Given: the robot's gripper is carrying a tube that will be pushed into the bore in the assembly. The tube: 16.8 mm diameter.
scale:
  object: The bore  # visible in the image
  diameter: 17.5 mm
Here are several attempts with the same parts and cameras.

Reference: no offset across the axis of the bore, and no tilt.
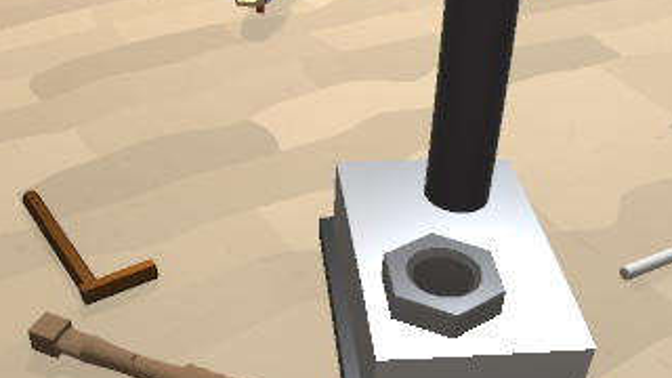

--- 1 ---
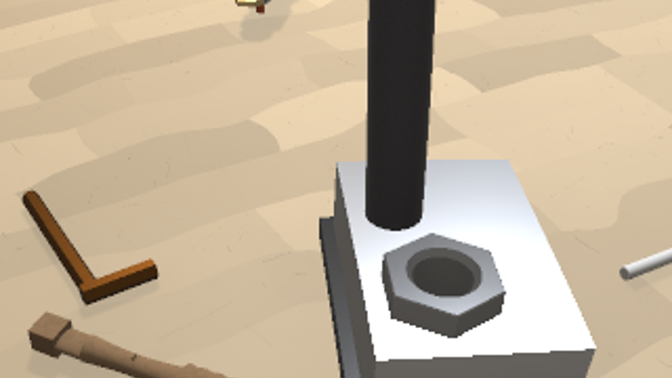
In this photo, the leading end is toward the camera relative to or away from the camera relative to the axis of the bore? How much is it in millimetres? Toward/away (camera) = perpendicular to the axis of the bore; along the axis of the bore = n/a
away, 19.6 mm
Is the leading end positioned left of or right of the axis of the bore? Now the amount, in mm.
left, 16.3 mm
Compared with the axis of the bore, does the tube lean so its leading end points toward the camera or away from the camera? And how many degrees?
away, 1 deg
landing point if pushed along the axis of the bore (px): (392, 222)

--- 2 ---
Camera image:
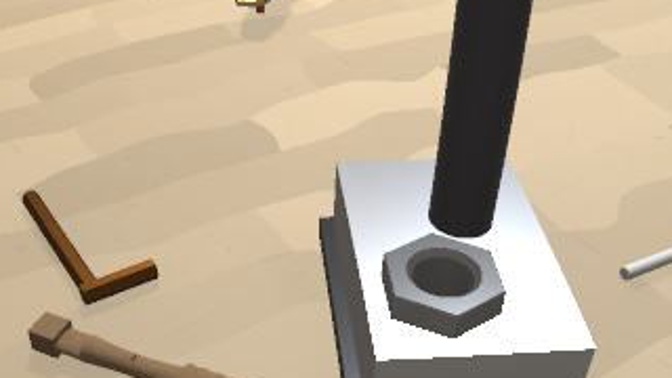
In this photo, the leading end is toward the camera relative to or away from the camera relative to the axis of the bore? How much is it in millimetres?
toward, 2.1 mm
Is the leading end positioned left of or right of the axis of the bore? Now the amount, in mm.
right, 1.9 mm
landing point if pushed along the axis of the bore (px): (450, 277)

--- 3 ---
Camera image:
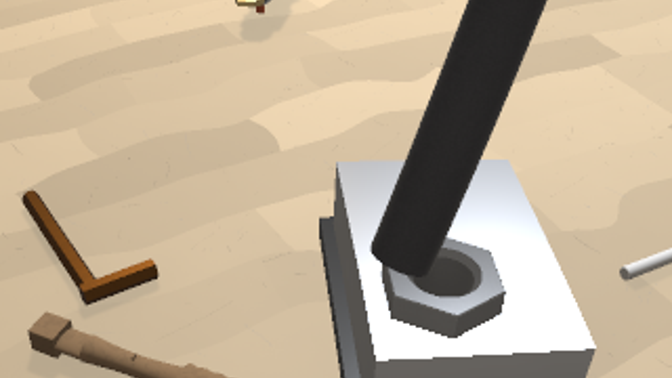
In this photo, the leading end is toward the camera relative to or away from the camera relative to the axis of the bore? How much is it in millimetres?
toward, 11.4 mm
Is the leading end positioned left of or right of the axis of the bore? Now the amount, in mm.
left, 11.9 mm
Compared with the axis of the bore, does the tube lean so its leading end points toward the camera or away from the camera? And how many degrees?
toward, 13 deg
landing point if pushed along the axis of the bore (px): (396, 292)

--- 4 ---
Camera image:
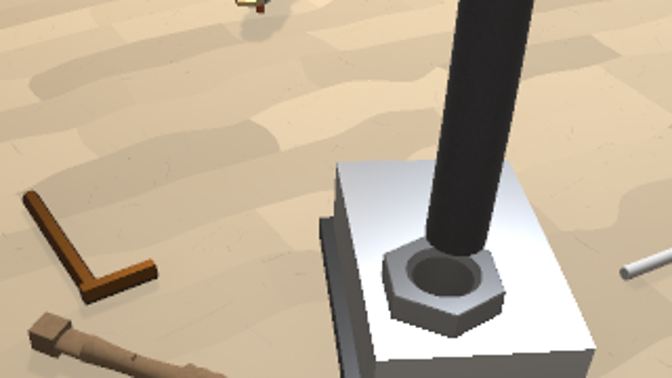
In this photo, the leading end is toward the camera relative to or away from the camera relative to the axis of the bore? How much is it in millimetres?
away, 1.5 mm
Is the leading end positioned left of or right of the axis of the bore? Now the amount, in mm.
right, 1.5 mm
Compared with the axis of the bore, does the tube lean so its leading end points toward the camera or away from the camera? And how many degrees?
away, 1 deg
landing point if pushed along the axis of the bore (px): (450, 269)

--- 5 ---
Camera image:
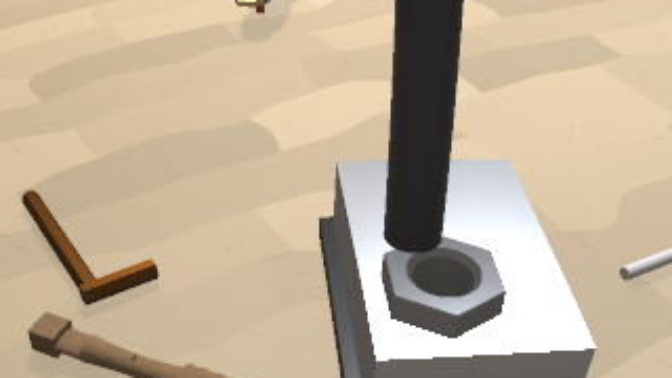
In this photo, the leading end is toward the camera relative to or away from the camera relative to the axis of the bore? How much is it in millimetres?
away, 13.2 mm
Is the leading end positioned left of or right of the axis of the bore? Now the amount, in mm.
left, 10.2 mm
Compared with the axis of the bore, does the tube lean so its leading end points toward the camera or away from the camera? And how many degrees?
toward, 3 deg
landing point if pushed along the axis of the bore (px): (412, 237)

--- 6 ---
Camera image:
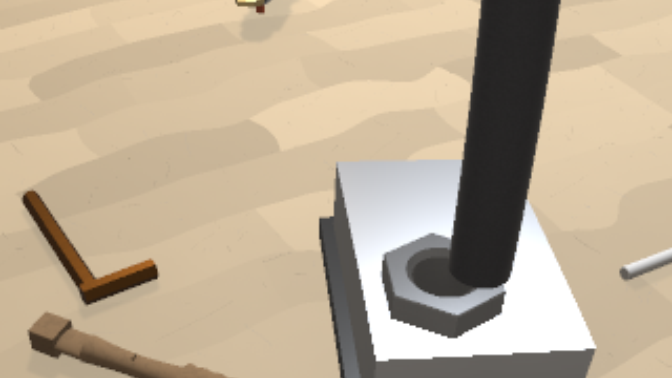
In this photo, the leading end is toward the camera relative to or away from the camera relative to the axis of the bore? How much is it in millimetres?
toward, 8.4 mm
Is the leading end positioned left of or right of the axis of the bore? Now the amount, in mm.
right, 9.2 mm
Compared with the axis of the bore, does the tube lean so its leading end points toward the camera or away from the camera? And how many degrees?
0 deg
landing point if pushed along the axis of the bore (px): (473, 297)

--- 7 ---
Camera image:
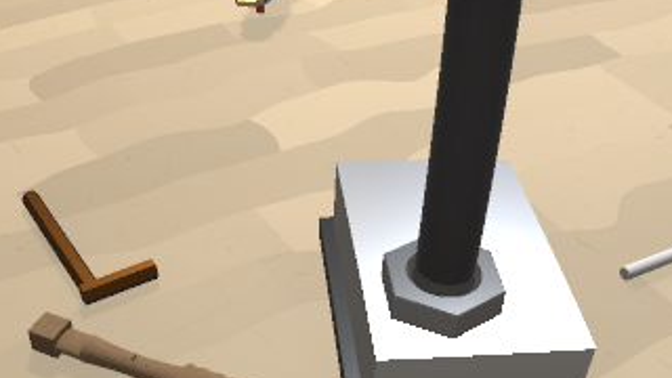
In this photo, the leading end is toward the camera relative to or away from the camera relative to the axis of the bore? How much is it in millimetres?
0.0 mm
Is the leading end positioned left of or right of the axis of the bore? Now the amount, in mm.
0.0 mm
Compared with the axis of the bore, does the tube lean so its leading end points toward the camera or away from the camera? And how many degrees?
0 deg
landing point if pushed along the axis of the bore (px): (444, 271)
